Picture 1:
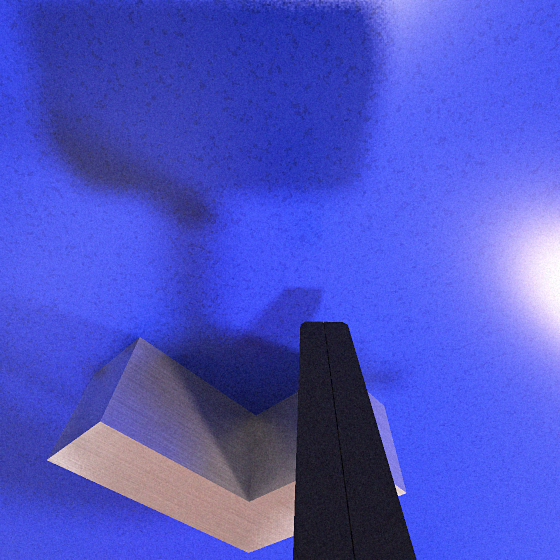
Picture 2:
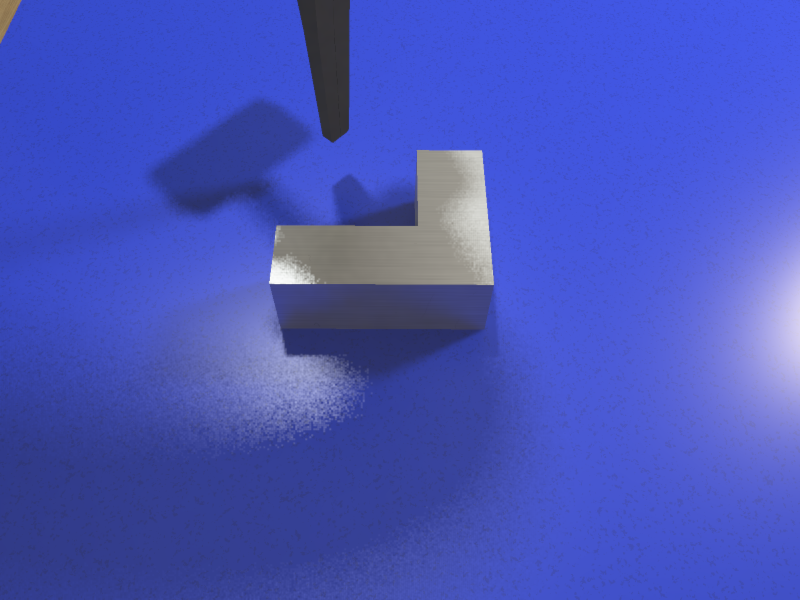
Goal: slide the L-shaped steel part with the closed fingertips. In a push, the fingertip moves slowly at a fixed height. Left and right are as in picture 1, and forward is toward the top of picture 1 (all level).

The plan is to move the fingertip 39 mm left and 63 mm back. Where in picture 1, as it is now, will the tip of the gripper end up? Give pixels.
(192, 473)

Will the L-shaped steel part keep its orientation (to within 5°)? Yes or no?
No
